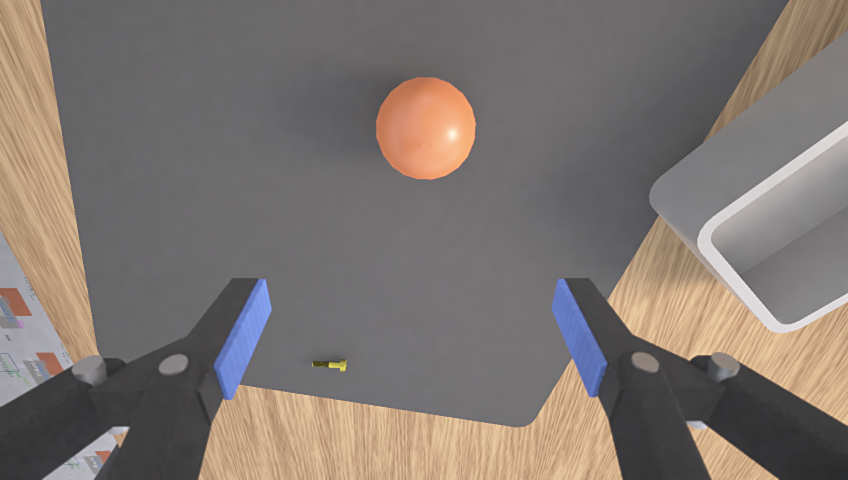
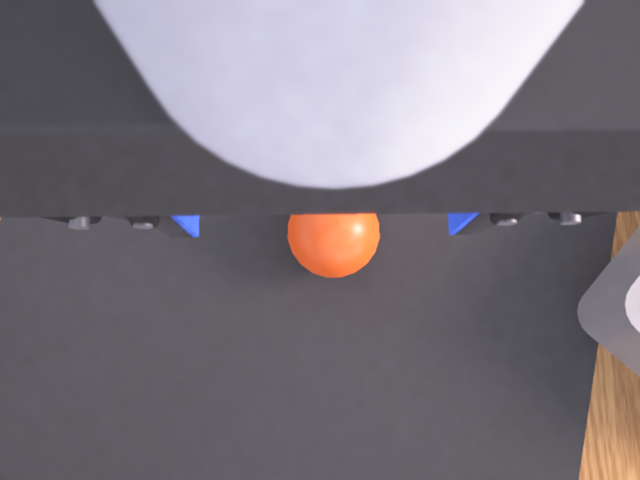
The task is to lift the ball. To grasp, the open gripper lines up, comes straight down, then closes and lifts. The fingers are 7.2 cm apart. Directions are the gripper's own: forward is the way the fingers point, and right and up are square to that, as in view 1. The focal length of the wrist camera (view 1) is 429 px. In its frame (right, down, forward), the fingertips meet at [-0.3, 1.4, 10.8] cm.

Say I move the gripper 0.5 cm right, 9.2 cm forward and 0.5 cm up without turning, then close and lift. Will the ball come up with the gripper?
Yes

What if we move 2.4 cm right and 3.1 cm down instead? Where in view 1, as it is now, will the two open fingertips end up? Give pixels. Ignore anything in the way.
[372, 379] and [618, 378]
